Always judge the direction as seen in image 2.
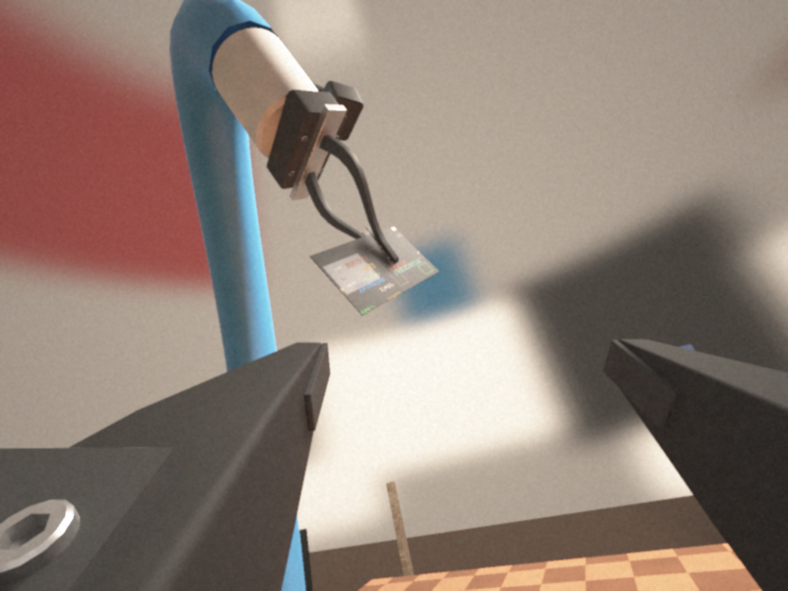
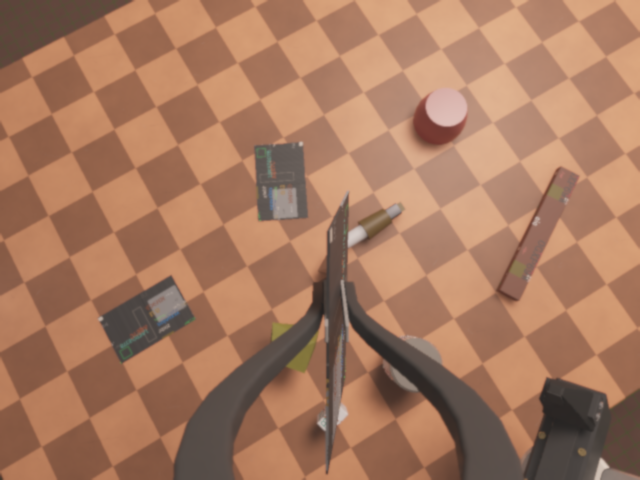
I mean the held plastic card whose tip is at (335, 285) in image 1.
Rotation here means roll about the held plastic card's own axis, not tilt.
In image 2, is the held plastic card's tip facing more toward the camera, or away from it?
Away

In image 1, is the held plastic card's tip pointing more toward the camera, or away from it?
Toward

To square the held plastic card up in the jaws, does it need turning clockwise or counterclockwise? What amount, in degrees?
Counterclockwise, 9.2 deg
